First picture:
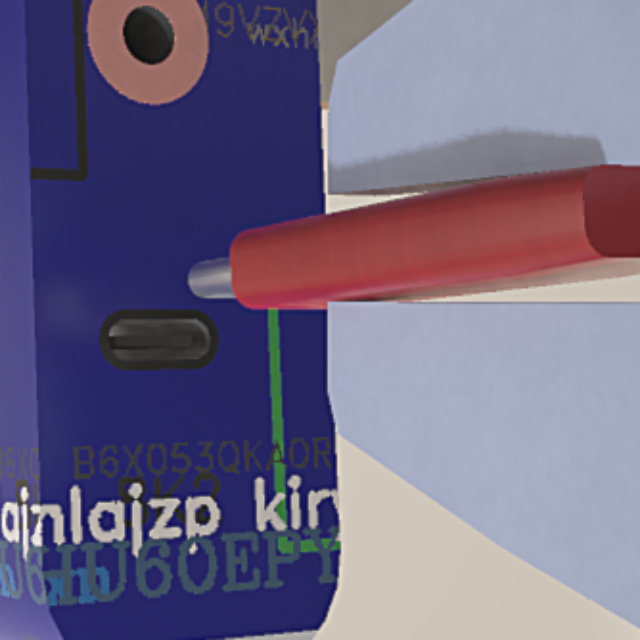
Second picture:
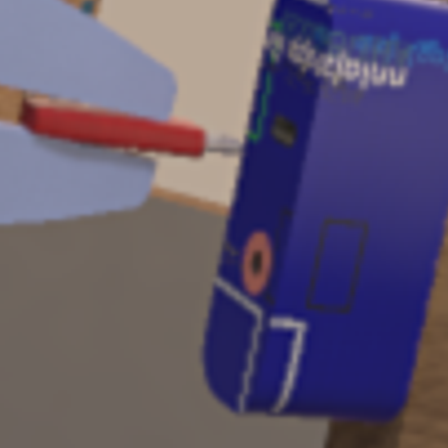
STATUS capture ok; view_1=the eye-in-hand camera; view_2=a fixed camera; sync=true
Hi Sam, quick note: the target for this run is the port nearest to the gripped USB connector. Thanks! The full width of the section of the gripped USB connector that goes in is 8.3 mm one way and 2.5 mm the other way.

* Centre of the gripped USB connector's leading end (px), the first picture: (237, 280)
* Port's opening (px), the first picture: (159, 339)
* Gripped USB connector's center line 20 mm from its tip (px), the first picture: (436, 248)
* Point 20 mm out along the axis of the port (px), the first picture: (329, 322)
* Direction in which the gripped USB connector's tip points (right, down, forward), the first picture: [-0.39, 0.07, 0.92]
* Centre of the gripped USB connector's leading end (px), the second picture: (232, 144)
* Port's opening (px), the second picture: (284, 130)
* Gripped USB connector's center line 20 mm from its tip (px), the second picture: (120, 128)
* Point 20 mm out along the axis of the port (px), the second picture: (174, 114)
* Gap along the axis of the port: 8.1 mm
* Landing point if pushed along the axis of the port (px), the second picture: (276, 150)
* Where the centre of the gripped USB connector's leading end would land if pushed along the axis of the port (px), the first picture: (175, 289)
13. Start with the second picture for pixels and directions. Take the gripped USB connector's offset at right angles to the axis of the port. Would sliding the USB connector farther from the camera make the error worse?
Yes
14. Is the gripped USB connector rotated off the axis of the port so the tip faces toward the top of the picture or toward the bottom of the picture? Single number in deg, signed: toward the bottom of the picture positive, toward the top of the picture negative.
0
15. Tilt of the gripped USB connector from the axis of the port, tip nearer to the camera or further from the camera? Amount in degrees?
0°
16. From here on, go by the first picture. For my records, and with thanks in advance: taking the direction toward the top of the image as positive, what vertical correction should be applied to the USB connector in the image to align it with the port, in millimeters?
-3.5 mm
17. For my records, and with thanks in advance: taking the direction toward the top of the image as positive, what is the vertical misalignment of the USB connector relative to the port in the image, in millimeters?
+3.5 mm
